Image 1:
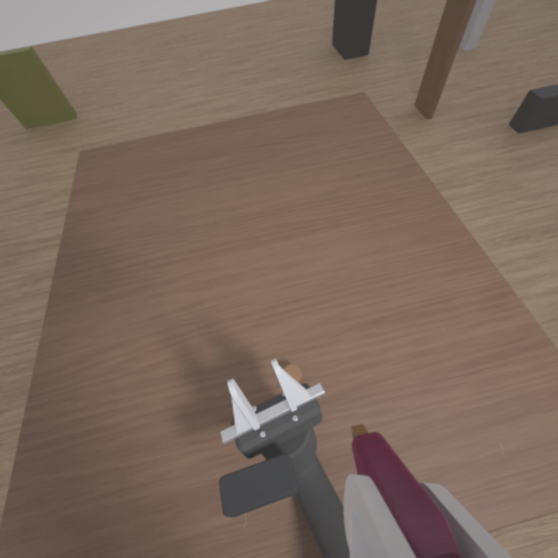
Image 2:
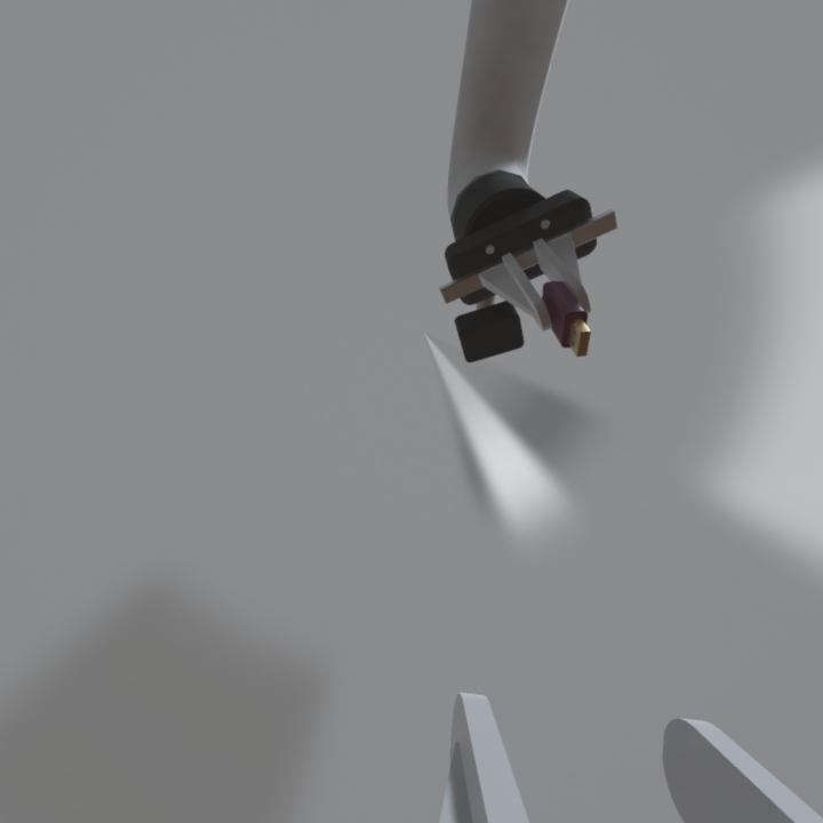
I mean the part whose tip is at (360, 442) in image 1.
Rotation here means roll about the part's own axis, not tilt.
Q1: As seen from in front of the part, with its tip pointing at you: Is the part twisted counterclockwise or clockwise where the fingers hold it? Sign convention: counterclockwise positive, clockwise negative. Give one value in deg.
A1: -18
